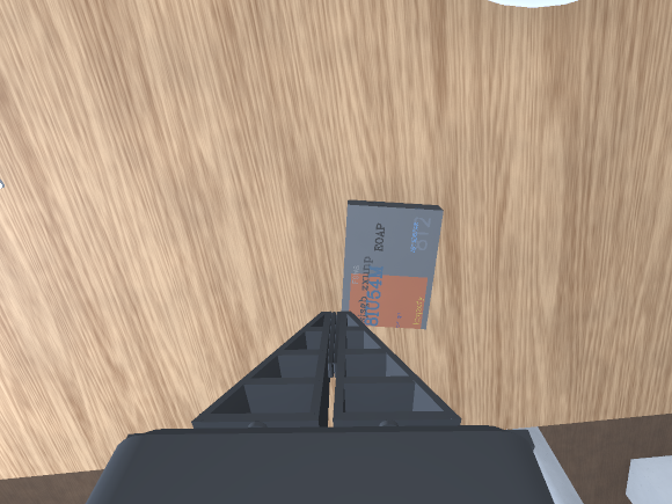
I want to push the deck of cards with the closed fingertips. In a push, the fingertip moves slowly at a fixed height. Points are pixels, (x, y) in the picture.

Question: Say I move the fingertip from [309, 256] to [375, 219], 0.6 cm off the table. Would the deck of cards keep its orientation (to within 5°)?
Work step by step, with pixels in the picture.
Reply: In the picture, it goes mostly right.
The center of mass is at [388, 266].
The push's line passes above the center of mass.
Pushing right, above the center of mass, turns it clockwise.
Answer: No
